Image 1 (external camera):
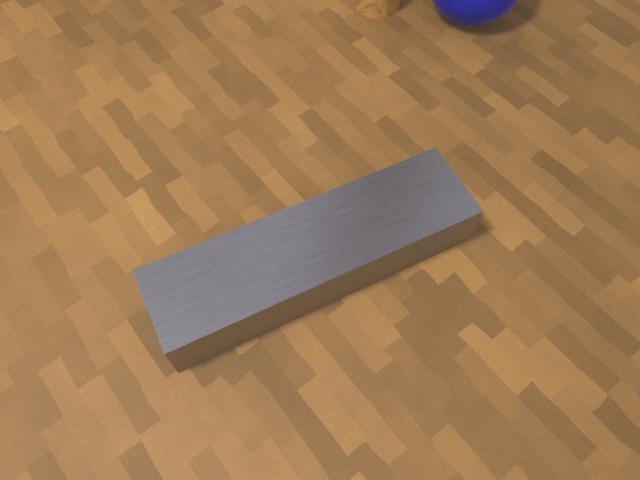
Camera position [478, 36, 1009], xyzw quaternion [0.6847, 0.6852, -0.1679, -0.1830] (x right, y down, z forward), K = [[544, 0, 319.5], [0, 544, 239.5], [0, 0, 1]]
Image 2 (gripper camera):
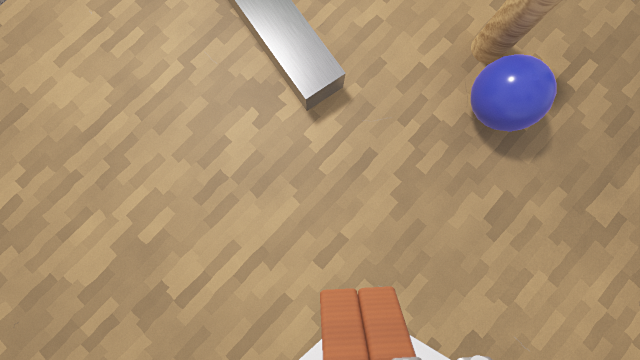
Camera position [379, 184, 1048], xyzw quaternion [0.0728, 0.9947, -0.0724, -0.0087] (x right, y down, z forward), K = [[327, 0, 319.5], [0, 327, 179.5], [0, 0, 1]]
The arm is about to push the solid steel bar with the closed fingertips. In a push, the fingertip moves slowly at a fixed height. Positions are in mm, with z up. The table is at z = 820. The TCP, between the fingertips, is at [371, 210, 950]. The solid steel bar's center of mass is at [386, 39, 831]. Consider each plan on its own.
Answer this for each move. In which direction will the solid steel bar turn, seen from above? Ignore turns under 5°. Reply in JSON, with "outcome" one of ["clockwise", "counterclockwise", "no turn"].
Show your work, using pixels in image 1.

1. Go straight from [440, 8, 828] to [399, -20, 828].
Center of mass: [314, 254]
Path: [220, 405] to [152, 287]
Looking along the push, its line passes 55 mm left of the center of mass.
Pushing on the left turns it clockwise.
Answer: {"outcome": "clockwise"}

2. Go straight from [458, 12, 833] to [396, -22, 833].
Center of mass: [314, 254]
Path: [225, 462] to [142, 274]
Looking along the push, its line passes 58 mm left of the center of mass.
Pushing on the left turns it clockwise.
Answer: {"outcome": "clockwise"}

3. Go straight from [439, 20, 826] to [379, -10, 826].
Center of mass: [314, 254]
Path: [256, 404] to [186, 241]
Looking along the push, its line passes 40 mm left of the center of mass.
Pushing on the left turns it clockwise.
Answer: {"outcome": "clockwise"}
